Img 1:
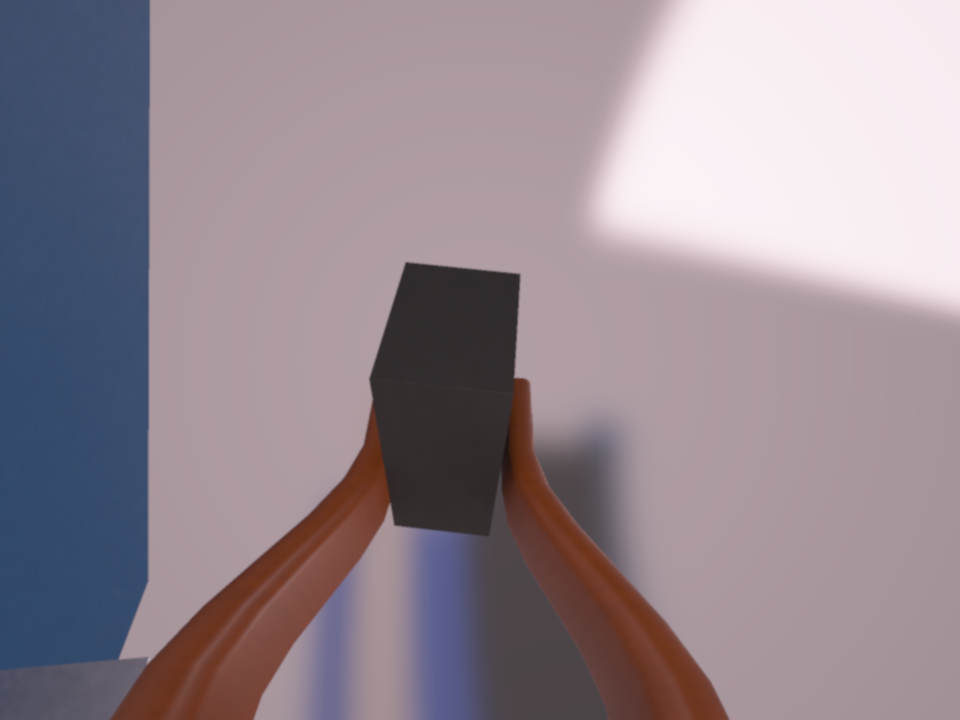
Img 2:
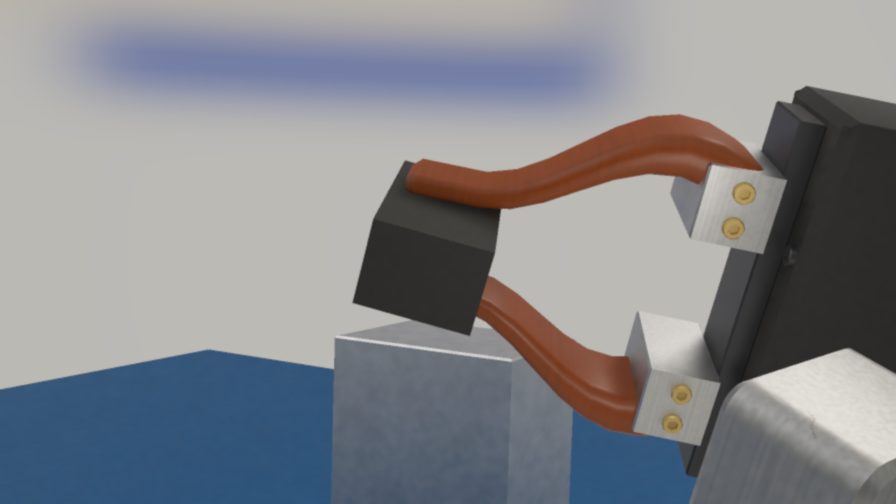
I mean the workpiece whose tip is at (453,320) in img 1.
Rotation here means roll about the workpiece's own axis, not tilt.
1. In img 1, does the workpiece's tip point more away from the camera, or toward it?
toward
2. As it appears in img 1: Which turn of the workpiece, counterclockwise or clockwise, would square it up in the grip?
counterclockwise
